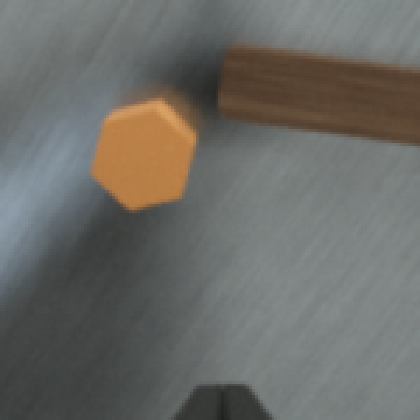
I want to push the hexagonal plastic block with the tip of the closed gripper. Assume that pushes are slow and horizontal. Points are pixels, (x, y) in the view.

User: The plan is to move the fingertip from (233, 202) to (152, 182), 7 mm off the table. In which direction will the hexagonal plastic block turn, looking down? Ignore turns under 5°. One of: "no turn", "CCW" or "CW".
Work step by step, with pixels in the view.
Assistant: In the view, it goes mostly left.
The center of mass is at (145, 153).
The push's line passes below the center of mass.
Pushing left, below the center of mass, turns it clockwise.
Answer: CW
